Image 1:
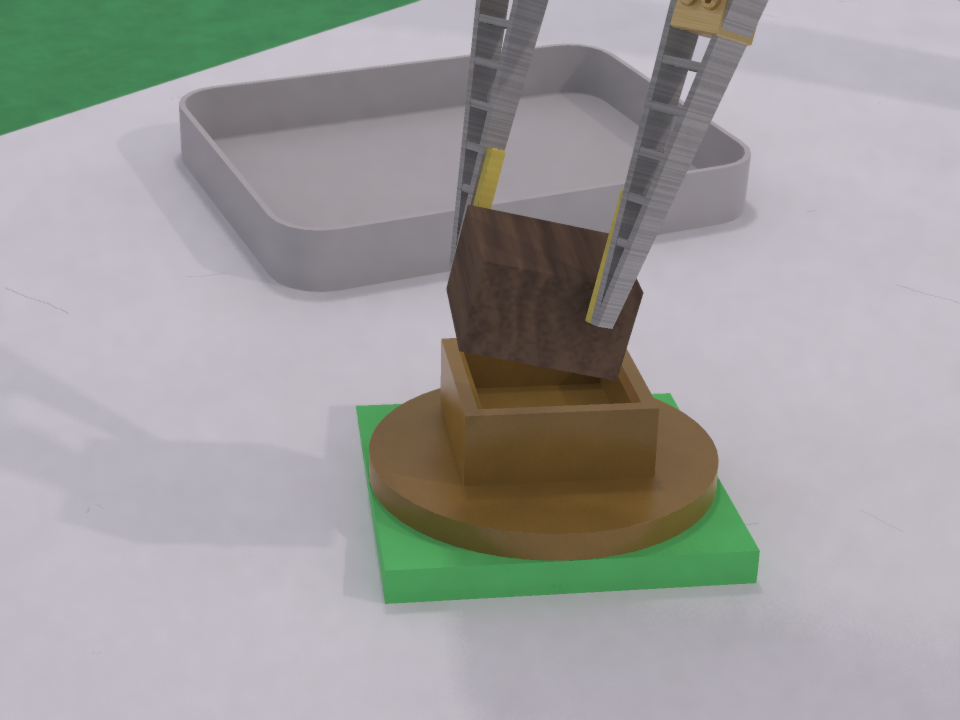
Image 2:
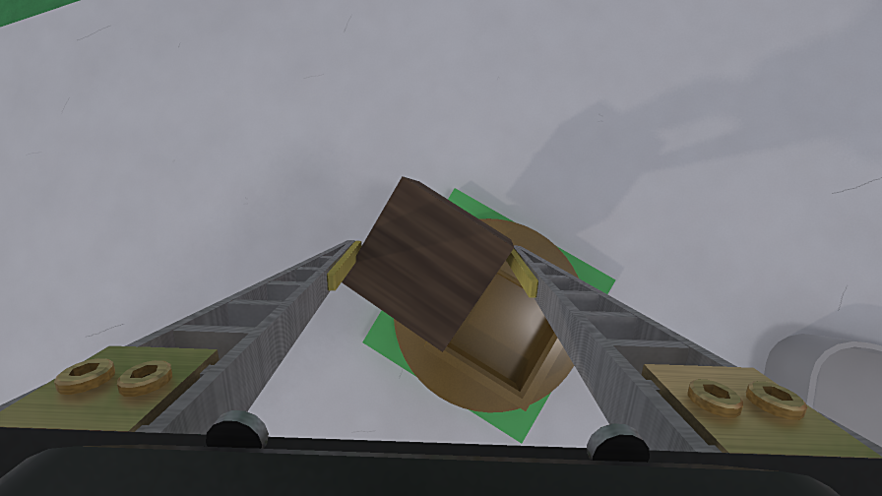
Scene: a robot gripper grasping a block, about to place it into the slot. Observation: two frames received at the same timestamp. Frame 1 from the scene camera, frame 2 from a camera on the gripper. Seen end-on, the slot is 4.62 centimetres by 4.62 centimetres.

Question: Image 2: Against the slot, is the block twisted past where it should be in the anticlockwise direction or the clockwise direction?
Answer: clockwise
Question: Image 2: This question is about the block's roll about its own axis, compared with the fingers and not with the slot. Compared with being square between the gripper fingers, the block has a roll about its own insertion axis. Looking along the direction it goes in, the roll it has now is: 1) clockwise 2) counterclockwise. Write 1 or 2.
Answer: 1
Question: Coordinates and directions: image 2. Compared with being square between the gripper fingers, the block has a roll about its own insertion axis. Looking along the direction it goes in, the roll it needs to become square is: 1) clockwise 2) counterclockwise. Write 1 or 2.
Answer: 2
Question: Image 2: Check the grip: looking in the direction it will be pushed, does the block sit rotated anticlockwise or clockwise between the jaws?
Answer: It sits rotated clockwise between the jaws.
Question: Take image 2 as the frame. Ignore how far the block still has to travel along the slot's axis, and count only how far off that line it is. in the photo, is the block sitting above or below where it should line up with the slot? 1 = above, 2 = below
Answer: 1
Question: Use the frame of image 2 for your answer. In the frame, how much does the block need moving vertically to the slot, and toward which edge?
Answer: 36 mm, toward the bottom edge
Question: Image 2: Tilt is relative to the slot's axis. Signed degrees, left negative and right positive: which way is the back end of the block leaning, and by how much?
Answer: -7°
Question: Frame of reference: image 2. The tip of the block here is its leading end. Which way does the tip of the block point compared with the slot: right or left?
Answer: Right
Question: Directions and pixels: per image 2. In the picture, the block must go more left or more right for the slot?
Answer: More right
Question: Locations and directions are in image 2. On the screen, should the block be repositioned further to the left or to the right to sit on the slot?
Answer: It should be repositioned further to the right.
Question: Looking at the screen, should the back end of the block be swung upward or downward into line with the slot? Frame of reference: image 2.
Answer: upward
